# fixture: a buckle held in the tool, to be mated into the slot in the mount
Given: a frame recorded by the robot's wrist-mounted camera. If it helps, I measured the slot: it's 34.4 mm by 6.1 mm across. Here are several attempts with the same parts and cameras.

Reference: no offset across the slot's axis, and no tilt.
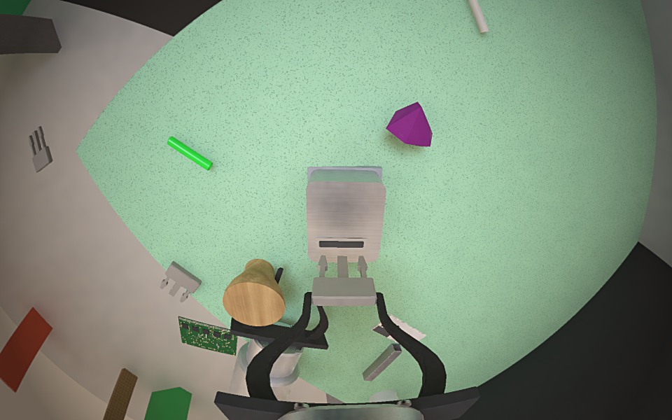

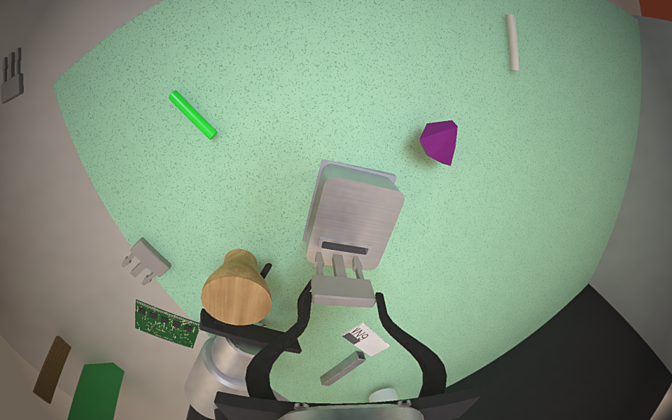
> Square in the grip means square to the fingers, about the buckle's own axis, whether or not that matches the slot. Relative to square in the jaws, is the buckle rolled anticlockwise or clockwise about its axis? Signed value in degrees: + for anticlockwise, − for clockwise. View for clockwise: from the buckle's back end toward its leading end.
-12
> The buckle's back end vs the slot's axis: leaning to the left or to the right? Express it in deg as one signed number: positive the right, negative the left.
0
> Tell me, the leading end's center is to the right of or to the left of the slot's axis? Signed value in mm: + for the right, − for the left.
-7
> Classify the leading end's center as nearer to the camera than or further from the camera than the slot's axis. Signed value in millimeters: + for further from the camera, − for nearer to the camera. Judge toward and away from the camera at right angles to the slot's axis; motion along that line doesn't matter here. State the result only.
1
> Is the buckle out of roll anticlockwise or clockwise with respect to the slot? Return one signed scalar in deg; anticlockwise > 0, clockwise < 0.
2
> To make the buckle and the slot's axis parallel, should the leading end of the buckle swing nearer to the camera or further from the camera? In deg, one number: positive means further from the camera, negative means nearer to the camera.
1
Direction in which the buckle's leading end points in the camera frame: [-0.10, -0.46, 0.88]
